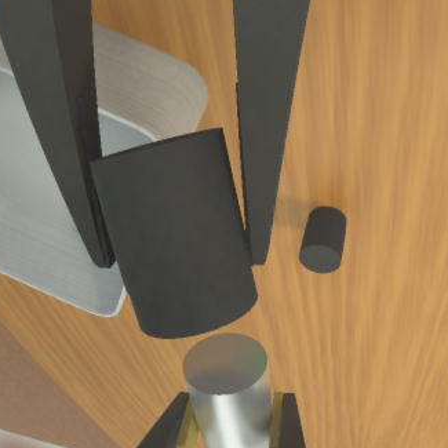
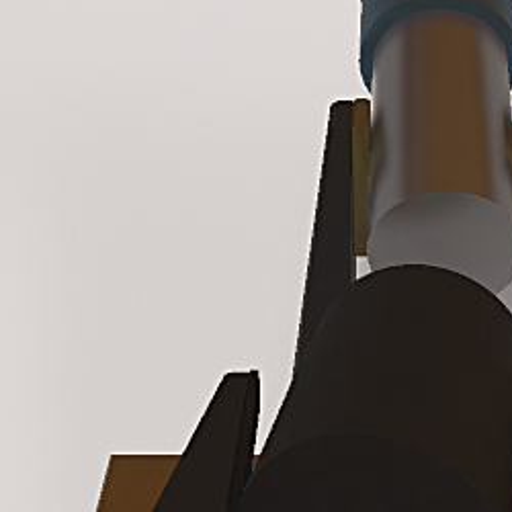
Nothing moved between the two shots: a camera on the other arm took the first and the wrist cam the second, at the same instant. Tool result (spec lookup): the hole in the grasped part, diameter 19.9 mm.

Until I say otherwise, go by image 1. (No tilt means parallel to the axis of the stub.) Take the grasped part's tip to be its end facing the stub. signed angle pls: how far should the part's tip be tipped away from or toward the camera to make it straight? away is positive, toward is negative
+18°
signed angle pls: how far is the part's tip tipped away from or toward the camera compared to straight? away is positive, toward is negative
-18°
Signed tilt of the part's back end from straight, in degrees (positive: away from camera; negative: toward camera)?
+18°
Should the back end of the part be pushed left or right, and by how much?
Right, 5°
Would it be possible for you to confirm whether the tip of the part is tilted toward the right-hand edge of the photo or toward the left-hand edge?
It is tilted toward the right-hand edge.
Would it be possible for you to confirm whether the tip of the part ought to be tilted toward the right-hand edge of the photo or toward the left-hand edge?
It ought to be tilted toward the left-hand edge.
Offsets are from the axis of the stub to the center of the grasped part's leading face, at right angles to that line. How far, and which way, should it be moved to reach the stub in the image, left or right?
3.3 mm right
